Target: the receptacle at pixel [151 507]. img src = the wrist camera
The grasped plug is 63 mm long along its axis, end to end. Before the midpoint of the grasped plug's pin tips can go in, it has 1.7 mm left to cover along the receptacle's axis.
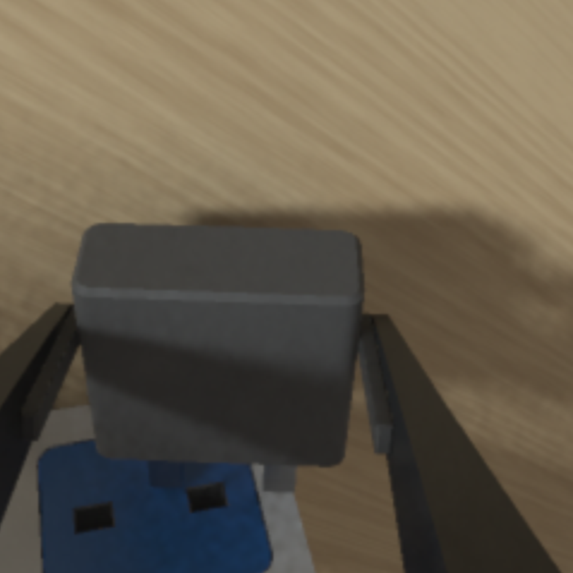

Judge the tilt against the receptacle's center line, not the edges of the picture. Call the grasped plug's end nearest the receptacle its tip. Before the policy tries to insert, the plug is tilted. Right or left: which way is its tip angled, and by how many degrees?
Right, 2 degrees

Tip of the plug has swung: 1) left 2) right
2

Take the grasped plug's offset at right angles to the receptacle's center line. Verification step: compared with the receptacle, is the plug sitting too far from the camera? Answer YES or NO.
YES

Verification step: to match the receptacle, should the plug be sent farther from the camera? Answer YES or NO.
NO

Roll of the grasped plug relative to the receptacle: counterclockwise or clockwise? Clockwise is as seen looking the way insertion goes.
Clockwise

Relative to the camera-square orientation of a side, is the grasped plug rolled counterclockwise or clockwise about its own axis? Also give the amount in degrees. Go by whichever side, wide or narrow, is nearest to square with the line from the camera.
Clockwise, 4°

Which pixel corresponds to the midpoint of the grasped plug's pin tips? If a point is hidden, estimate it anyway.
(222, 482)

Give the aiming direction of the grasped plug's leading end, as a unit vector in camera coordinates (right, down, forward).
[-0.01, 0.79, 0.61]

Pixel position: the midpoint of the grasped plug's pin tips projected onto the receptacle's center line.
(150, 502)

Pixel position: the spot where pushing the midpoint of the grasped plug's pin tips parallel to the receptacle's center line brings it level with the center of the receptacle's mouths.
(222, 486)
